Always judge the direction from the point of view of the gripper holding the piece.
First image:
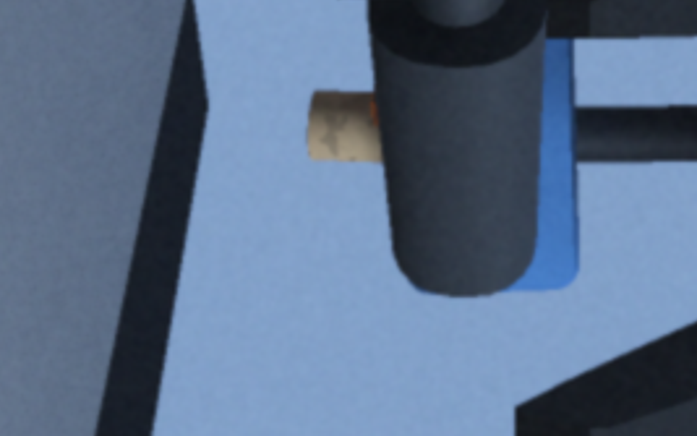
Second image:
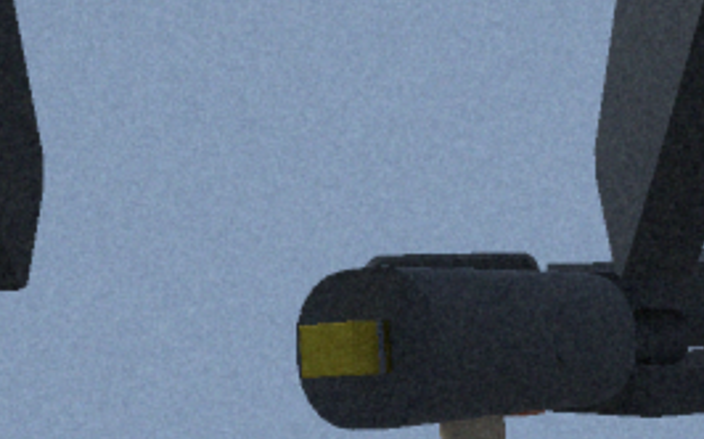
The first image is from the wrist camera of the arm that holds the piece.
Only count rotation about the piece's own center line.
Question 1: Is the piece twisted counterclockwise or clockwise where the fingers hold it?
clockwise

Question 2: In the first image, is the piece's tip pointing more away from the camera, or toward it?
away
